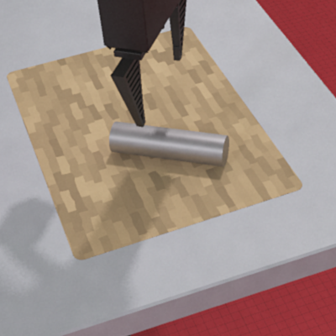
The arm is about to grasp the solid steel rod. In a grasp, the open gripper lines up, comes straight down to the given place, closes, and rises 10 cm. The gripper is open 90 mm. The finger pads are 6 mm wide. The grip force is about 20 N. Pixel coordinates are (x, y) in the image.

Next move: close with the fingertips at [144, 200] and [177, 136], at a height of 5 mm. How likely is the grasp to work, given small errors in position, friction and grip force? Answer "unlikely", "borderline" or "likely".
likely
